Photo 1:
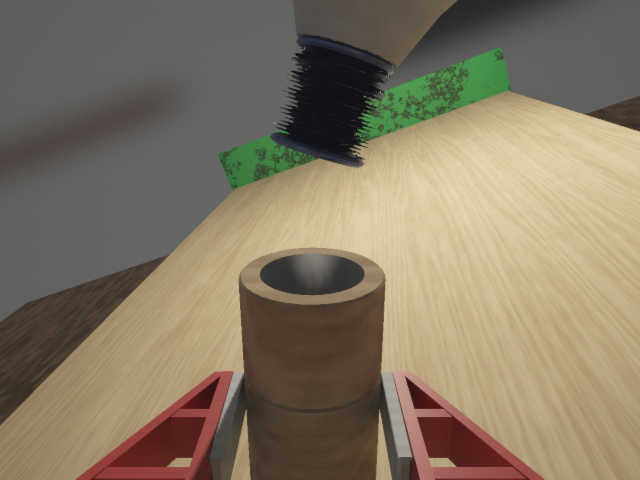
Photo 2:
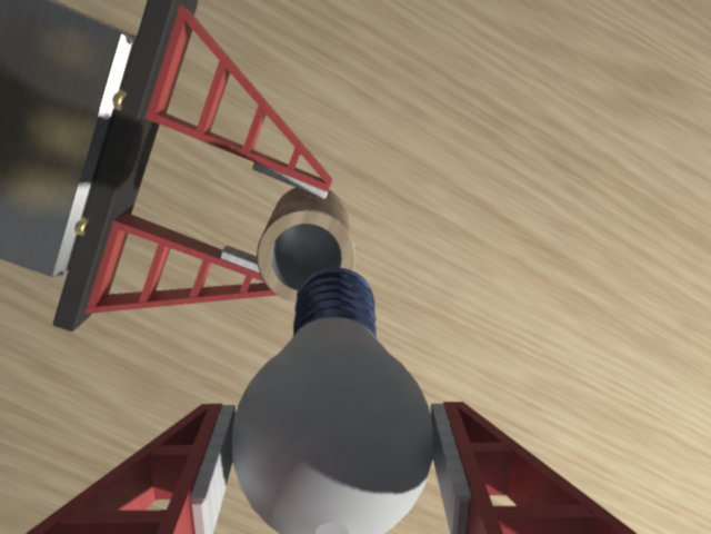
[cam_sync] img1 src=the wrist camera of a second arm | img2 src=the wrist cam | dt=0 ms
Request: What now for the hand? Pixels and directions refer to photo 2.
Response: Swing the held part's rear end 18° closer to the camera, pivoting on its leading end. Move the held part 6.9 mm left and 3.3 mm closer to the camera. Then guide it straight in.
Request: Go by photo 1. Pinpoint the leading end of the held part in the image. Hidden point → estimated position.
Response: (316, 153)
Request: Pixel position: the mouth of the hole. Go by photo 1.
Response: (312, 272)
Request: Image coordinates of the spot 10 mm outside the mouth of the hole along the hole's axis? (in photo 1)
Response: (311, 215)
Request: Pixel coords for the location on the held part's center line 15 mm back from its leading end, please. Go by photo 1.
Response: (343, 64)
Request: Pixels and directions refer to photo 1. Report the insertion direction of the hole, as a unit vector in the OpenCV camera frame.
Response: [0.00, 0.94, 0.33]
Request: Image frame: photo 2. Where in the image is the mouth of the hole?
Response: (306, 258)
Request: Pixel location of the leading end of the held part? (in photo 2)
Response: (335, 297)
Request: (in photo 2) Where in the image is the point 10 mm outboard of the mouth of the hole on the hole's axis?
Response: (305, 270)
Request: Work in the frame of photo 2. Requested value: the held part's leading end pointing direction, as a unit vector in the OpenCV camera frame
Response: [-0.02, -0.57, 0.82]
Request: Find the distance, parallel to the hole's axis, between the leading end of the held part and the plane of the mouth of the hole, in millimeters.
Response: 18.6 mm
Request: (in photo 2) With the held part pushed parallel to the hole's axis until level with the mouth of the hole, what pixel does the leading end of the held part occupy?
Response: (333, 271)
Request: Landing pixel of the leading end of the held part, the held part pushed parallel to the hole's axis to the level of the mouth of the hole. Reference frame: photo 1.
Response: (316, 255)
